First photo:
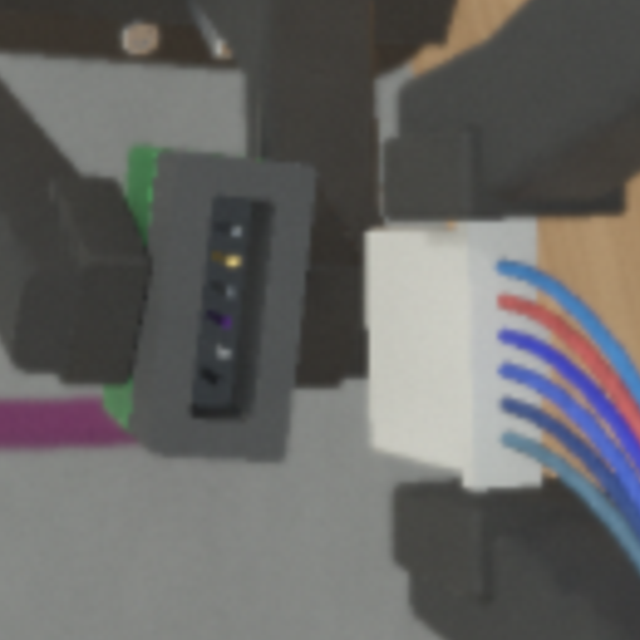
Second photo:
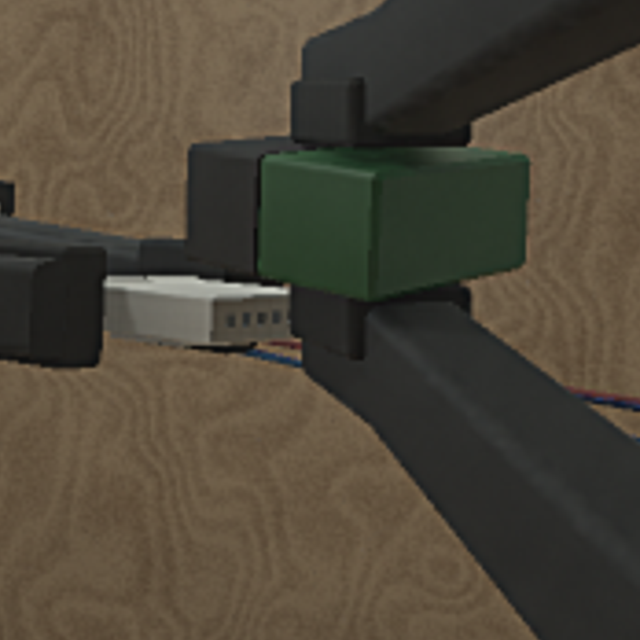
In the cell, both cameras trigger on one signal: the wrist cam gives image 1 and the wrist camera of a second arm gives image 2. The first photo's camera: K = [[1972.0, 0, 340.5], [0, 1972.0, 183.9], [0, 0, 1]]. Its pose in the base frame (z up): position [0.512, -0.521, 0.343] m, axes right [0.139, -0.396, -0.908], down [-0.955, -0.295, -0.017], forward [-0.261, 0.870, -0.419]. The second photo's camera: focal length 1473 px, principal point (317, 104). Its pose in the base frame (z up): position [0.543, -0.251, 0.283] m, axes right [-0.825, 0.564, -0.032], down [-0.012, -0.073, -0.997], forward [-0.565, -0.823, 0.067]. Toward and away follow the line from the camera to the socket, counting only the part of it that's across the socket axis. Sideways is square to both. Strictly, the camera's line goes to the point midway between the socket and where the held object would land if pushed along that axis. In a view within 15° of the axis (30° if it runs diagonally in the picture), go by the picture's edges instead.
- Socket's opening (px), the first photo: (232, 309)
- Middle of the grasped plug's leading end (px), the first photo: (395, 337)
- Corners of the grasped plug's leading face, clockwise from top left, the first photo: (364, 230), (419, 228), (425, 444), (369, 448)
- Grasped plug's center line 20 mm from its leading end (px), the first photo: (498, 352)
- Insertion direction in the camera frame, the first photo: [-0.27, -0.04, 0.96]
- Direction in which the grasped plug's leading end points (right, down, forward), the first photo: [-0.36, 0.02, 0.93]
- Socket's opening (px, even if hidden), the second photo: (272, 191)
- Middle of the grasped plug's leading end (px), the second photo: (269, 318)
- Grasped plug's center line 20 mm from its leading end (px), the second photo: (133, 302)
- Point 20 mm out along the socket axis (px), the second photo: (144, 169)
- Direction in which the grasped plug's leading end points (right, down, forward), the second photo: [0.79, 0.00, -0.61]
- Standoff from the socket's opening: 1 mm
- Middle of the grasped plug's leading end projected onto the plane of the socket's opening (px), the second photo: (275, 319)
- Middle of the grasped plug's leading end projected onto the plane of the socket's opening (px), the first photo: (391, 336)
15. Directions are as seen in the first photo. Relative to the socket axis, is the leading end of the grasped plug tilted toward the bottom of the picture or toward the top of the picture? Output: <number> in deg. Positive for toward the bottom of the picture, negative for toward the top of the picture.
5
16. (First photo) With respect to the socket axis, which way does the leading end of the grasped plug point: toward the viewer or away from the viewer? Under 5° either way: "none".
none
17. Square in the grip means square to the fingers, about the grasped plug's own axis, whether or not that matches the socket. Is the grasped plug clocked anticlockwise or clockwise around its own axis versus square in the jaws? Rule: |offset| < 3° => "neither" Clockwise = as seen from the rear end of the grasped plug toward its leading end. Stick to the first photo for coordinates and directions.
neither
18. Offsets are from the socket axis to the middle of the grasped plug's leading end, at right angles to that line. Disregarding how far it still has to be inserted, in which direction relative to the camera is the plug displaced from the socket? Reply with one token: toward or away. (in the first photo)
away
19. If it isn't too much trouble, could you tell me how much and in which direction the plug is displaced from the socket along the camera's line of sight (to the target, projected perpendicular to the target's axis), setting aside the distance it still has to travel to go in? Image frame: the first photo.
13 mm away from the camera
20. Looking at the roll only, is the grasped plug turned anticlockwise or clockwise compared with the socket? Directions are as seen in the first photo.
Anticlockwise
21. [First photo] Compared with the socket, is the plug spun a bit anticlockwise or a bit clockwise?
anticlockwise
